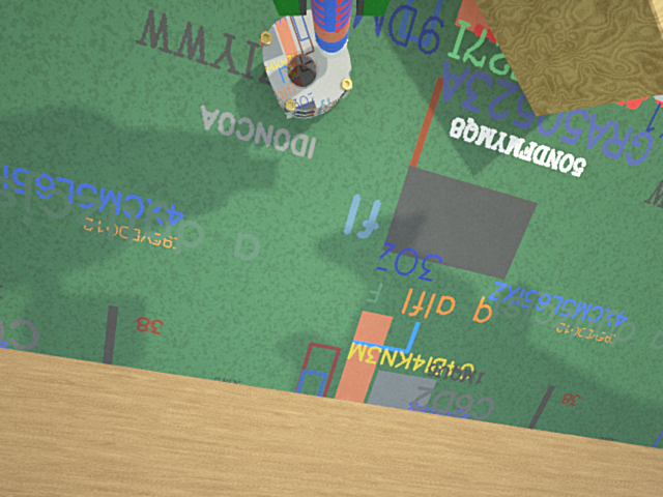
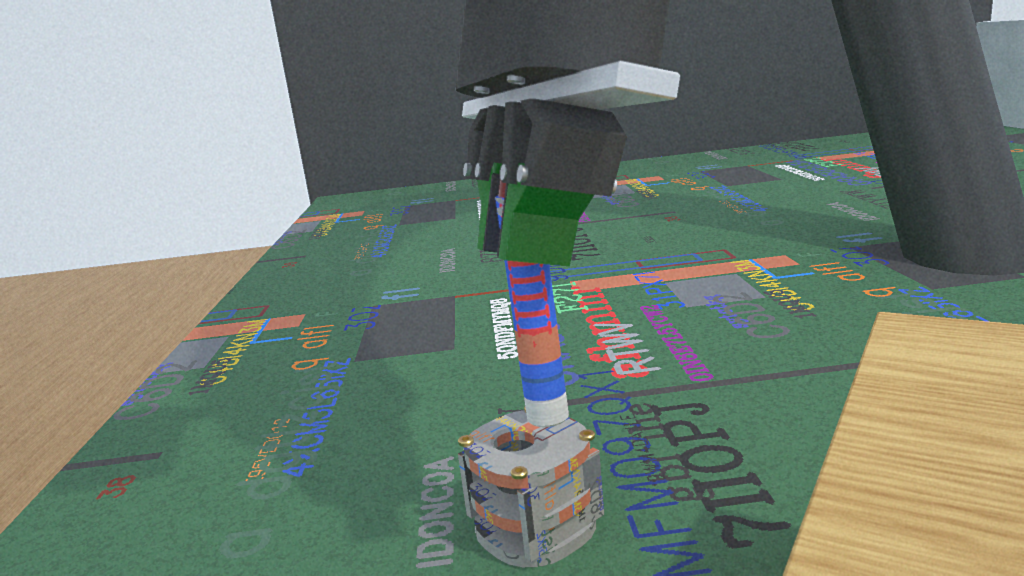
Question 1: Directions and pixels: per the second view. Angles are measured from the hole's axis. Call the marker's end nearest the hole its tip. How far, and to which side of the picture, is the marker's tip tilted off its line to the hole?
1.8° to the right
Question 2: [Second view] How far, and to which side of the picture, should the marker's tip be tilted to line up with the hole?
1.8° to the left
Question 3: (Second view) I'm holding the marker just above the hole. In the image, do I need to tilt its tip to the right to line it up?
No
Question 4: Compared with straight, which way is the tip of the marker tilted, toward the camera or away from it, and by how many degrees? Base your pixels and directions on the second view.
Toward the camera, 5.5°
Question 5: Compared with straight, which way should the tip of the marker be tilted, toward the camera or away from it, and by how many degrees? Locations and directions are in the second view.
Away from the camera, 5.5°
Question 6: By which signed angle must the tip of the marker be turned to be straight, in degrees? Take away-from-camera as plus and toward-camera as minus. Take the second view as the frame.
+5.5°
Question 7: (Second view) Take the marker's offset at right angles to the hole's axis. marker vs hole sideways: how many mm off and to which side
12.5 mm, right
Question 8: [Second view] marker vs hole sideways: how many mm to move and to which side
12.5 mm, left
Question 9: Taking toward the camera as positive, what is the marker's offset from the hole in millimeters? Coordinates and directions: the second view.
10.0 mm
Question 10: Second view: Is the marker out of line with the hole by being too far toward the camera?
Yes
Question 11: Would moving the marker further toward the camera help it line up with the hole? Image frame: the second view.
No
